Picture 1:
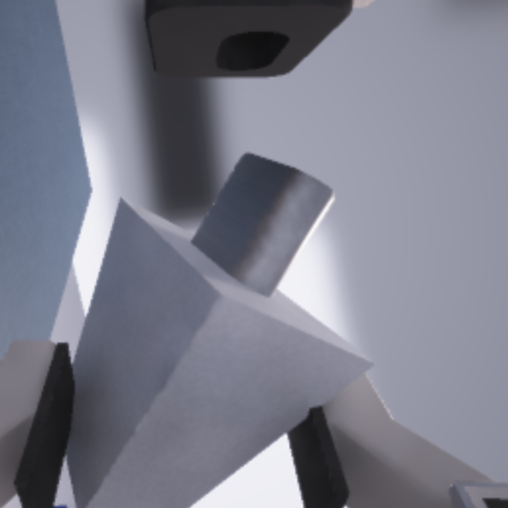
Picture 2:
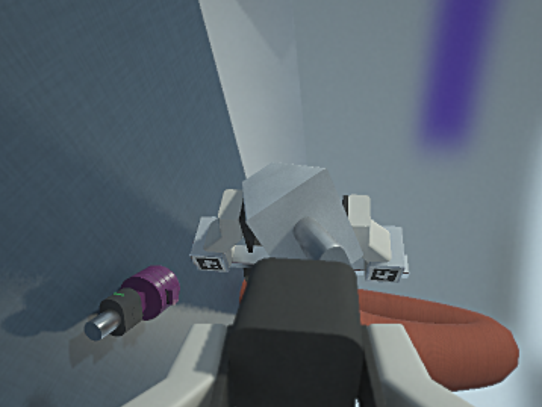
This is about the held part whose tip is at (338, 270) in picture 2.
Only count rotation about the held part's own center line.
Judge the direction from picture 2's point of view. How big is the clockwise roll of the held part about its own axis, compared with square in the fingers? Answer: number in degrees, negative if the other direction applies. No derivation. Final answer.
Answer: -26

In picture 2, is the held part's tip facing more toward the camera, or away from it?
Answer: toward

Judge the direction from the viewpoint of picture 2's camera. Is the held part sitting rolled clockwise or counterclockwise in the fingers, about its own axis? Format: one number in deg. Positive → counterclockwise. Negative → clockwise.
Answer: 26
